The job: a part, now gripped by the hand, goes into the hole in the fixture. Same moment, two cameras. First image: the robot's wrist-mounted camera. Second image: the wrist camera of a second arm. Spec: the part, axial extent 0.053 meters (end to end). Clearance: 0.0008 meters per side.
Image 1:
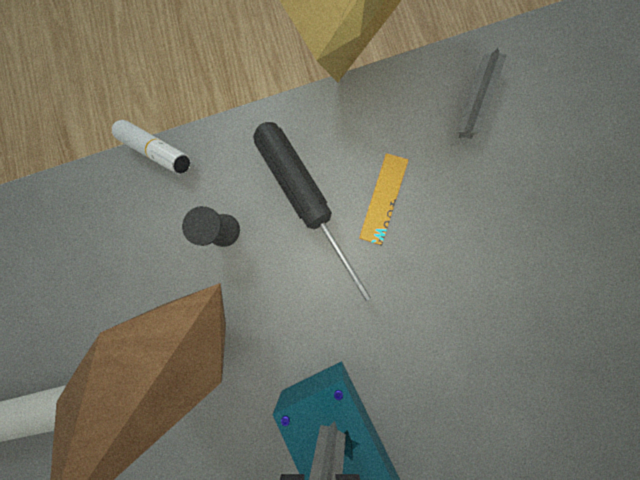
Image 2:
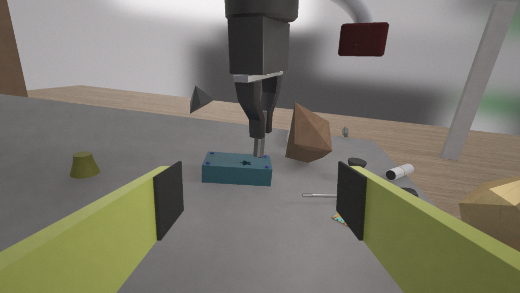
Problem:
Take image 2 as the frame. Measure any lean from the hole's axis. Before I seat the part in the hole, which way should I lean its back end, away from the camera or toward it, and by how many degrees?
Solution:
Toward the camera, by 7 degrees.
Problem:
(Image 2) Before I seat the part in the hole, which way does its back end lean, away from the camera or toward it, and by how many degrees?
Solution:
Away from the camera, by 7 degrees.
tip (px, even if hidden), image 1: (332, 432)
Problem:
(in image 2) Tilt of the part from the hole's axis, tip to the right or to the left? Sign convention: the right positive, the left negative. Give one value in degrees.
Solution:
+1
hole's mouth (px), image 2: (245, 162)
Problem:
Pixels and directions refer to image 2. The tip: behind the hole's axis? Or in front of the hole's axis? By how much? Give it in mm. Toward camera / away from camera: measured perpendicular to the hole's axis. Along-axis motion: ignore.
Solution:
behind, 0.6 mm
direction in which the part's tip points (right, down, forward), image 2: [-0.08, 0.97, 0.21]
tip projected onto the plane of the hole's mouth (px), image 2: (258, 163)
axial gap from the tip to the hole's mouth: 8.4 mm
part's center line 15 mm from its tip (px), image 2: (259, 144)
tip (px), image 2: (258, 156)
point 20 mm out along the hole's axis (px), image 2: (246, 146)
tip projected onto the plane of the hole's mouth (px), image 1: (332, 419)
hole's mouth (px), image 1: (344, 445)
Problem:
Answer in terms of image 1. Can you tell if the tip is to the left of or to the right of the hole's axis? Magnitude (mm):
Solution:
left, 6.3 mm
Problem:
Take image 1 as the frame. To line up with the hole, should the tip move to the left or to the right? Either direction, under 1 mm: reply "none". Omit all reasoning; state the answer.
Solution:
right
